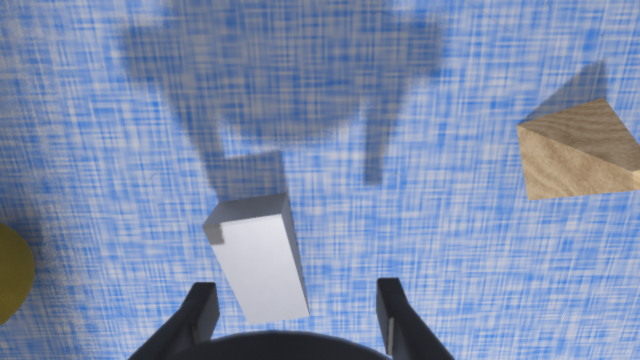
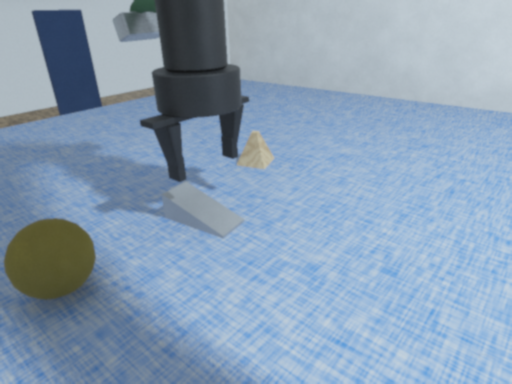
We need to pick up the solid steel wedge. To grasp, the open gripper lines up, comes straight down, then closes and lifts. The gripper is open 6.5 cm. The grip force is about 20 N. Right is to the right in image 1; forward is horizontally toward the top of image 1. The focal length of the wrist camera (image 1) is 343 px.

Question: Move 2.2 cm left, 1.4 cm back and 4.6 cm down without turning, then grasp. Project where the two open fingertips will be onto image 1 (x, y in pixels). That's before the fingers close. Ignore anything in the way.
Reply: (202, 267) and (320, 264)

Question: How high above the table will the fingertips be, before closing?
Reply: 0.4 cm

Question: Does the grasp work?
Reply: Yes.
